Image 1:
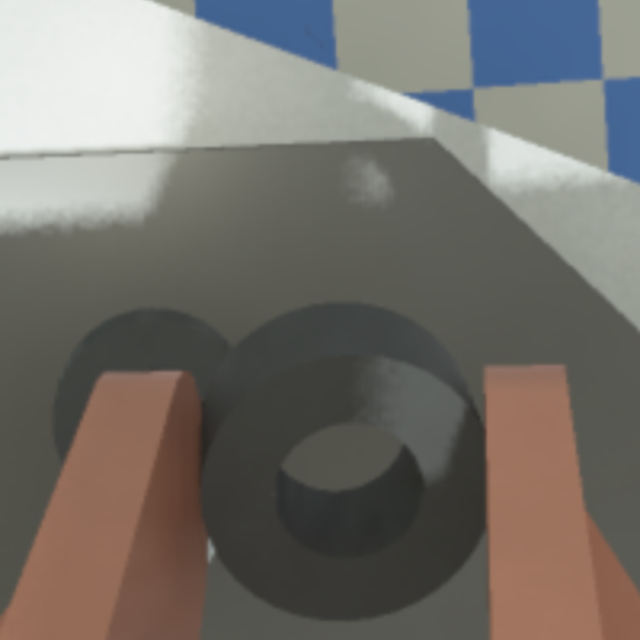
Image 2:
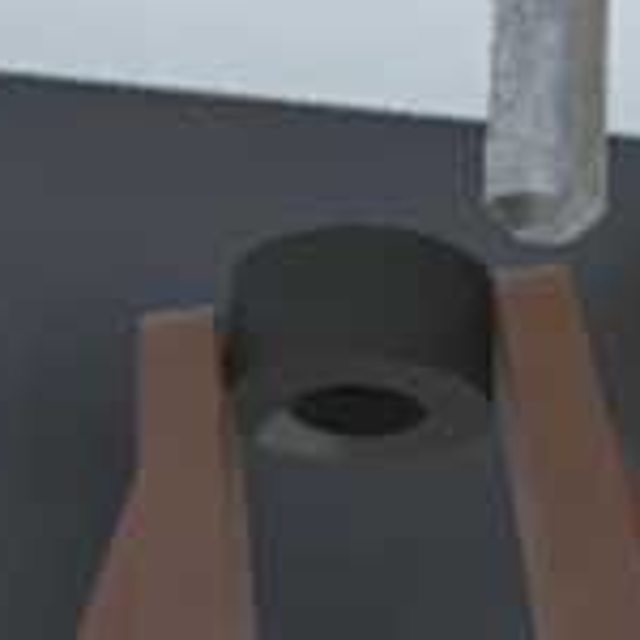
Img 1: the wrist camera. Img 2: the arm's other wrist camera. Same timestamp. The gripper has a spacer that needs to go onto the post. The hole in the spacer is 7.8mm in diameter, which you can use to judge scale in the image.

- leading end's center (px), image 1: (337,428)
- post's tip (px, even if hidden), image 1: (158,542)
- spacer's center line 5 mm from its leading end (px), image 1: (344,466)
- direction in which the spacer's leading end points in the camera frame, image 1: [-0.14, -0.34, 0.93]
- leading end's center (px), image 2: (362,282)
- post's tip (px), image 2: (543,235)
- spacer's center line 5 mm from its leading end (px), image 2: (359,362)
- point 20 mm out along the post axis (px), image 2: (531,607)
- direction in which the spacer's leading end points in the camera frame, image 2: [0.03, -0.83, 0.56]
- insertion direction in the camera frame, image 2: [0.06, -0.93, 0.36]
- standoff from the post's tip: 2 mm
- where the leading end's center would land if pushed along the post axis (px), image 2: (364,251)
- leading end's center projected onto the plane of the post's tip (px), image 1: (333,422)
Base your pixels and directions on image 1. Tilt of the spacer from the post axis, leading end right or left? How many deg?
1° right
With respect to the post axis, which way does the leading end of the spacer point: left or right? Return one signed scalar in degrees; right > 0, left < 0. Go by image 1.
1
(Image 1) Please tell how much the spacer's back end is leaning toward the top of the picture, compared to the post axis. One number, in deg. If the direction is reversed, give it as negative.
-13
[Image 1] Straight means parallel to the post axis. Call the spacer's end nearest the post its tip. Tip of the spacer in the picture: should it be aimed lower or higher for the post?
lower
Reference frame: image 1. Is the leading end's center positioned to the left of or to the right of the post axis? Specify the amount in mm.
10 mm right
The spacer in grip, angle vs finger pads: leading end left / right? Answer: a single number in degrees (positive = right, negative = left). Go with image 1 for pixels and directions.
-8
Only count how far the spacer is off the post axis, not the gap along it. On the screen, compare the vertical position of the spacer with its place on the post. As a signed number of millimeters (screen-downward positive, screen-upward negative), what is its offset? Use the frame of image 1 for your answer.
-7 mm
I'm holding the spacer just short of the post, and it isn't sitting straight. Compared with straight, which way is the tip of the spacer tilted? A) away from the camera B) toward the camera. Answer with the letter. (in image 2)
A
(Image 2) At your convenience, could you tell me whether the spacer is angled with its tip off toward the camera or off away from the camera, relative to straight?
Away
